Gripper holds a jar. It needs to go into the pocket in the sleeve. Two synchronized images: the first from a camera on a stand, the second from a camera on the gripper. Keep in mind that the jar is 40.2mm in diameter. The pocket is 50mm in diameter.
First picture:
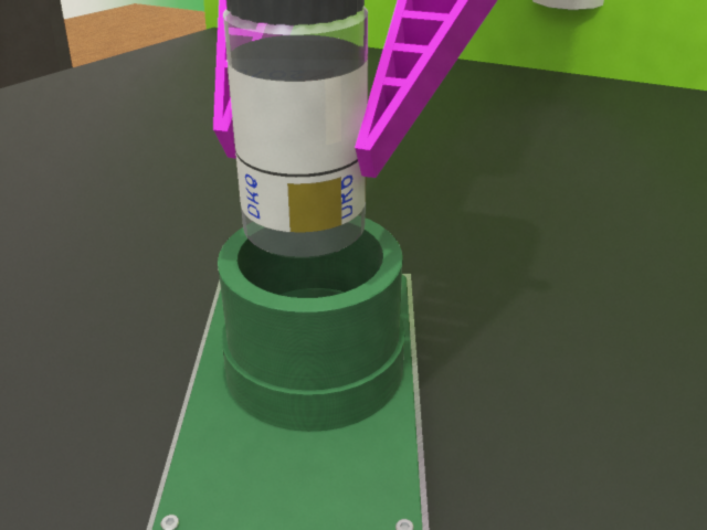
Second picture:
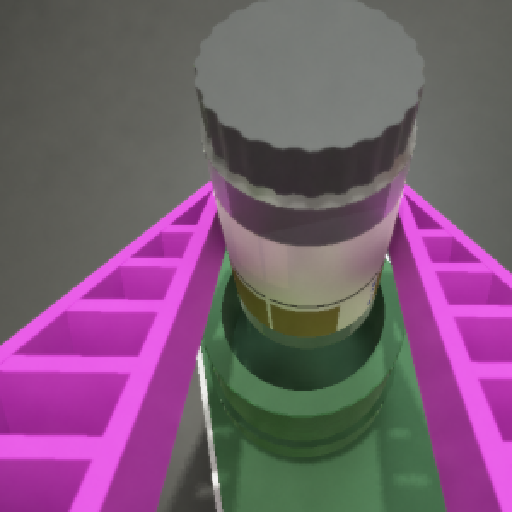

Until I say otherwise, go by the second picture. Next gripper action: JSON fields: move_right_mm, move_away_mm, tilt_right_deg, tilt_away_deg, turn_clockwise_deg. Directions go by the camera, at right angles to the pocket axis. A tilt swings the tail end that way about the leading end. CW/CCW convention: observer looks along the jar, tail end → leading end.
{"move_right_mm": -0.9, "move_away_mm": -2.2, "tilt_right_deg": 0, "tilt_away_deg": 0, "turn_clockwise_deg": 0}
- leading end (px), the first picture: (304, 228)
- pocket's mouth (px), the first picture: (310, 254)
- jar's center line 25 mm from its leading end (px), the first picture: (301, 160)
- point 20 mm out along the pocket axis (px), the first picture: (308, 203)
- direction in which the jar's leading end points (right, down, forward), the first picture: [0.00, 0.82, 0.57]
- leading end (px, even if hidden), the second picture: (307, 281)
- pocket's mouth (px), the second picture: (303, 304)
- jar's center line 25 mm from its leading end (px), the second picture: (307, 238)
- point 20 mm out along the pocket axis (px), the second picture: (303, 275)
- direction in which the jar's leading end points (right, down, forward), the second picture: [-0.02, 0.62, 0.78]
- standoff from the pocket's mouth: 12 mm
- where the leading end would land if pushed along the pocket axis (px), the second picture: (306, 297)
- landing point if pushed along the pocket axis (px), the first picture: (305, 257)
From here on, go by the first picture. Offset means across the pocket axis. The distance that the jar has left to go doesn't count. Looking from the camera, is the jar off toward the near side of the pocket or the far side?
Near side
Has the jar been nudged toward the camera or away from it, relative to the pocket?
Toward it
